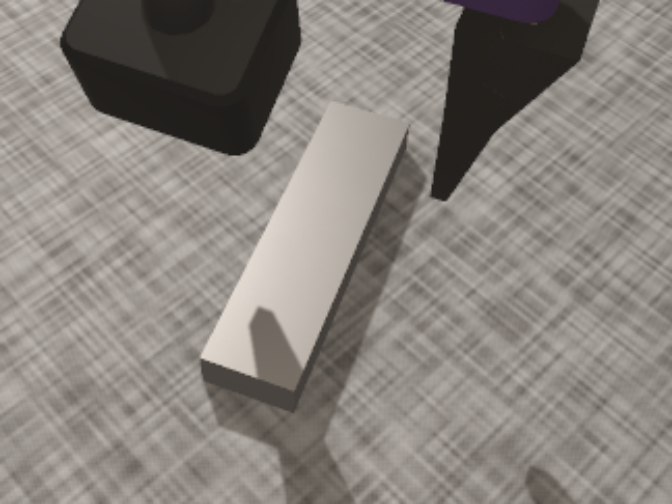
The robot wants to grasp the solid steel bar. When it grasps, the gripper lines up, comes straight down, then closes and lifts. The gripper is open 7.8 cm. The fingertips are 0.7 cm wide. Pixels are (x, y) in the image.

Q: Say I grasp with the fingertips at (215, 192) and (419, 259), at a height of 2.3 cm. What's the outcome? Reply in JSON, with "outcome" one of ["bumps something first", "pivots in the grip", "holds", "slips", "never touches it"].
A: {"outcome": "never touches it"}
